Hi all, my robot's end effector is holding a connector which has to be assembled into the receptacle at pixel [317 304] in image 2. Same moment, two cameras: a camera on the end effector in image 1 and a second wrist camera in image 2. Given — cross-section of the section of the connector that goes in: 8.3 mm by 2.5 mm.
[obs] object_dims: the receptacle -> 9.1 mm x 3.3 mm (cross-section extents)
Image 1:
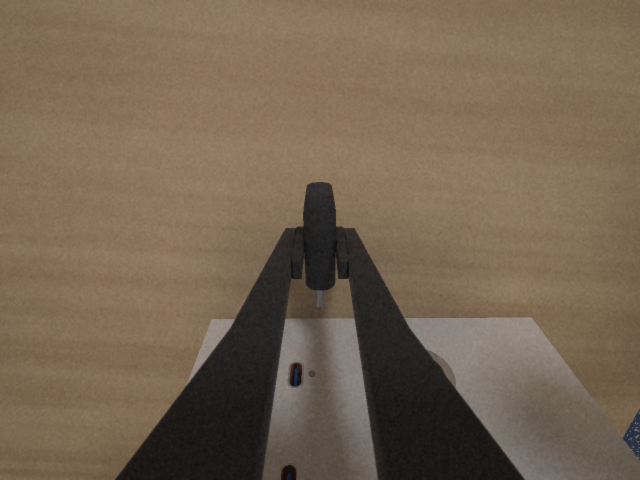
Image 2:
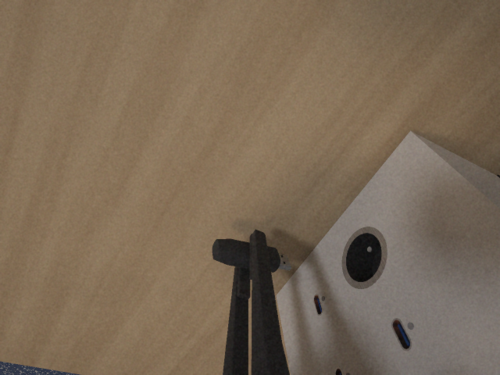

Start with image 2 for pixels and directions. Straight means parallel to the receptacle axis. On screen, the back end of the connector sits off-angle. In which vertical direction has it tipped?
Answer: Down
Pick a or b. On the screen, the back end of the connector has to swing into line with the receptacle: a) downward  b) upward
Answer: b
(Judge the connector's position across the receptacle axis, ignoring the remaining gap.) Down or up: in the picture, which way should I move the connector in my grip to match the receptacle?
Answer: down
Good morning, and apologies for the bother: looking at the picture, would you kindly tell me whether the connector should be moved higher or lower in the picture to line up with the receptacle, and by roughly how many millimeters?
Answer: Lower, by 14 mm
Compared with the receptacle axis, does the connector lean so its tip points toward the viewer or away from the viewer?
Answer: Away
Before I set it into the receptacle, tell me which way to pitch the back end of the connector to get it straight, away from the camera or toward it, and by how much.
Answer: Away from the camera by 5°
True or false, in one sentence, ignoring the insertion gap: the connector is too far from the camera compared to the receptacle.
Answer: True, it is too far from the camera.
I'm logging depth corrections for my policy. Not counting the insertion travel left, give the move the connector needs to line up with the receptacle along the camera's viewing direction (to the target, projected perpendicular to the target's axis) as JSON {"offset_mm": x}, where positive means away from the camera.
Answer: {"offset_mm": -4}
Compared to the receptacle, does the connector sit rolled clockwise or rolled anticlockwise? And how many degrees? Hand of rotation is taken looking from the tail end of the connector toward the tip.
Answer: 0 deg
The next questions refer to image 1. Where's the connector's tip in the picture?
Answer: (320, 298)
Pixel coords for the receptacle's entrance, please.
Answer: (295, 374)
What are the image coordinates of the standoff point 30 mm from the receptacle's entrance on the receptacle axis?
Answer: (292, 282)
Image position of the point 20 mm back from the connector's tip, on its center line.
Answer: (319, 240)
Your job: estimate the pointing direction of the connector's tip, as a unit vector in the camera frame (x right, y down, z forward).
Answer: [0.01, 0.84, 0.54]
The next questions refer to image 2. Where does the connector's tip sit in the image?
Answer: (288, 262)
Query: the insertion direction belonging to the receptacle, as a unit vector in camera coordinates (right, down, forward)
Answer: [0.89, 0.32, 0.32]
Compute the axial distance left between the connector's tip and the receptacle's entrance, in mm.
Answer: 17
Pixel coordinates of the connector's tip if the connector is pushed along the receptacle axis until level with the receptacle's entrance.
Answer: (319, 271)
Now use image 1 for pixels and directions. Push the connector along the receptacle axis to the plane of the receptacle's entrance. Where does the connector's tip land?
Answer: (320, 343)
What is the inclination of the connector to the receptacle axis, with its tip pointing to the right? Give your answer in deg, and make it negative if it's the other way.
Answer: 1
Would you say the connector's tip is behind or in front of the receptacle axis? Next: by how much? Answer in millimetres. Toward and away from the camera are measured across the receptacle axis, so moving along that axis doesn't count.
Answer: 12 mm behind
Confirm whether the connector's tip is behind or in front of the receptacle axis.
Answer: Behind
